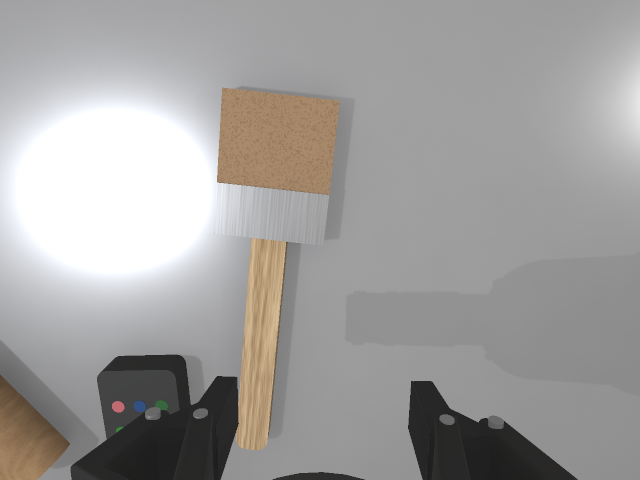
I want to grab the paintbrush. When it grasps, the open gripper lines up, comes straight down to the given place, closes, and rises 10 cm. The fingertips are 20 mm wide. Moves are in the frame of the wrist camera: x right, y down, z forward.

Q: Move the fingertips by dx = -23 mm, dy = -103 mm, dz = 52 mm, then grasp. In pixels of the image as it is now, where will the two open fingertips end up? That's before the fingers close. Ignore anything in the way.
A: (211, 156) and (341, 158)

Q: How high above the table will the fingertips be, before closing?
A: 7 mm

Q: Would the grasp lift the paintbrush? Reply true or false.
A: true

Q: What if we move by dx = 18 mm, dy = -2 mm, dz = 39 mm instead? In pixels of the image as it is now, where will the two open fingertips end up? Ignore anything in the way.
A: (291, 364) and (430, 367)

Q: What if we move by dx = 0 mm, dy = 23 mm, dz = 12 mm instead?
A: (243, 445) and (403, 449)

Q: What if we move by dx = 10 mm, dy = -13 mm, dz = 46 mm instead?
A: (276, 339) and (410, 342)
